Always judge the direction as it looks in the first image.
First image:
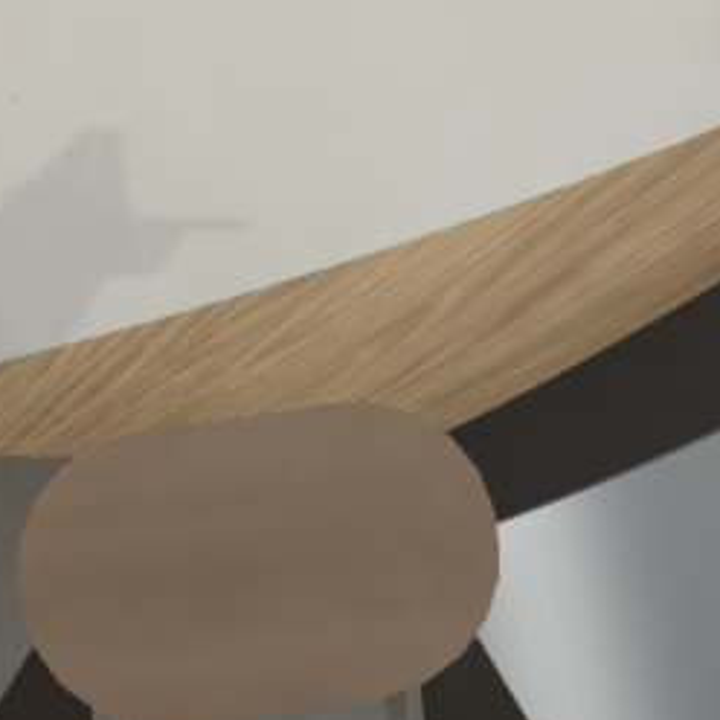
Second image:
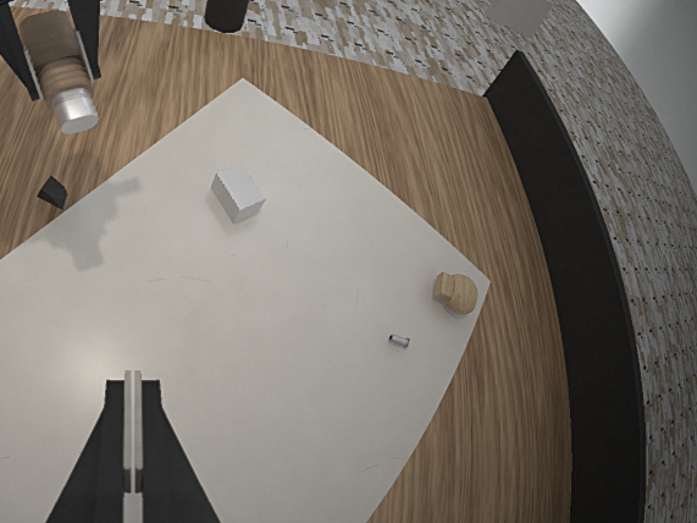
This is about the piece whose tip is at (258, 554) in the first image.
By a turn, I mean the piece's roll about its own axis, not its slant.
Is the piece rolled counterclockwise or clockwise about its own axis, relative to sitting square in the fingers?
counterclockwise
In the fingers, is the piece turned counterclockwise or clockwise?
counterclockwise
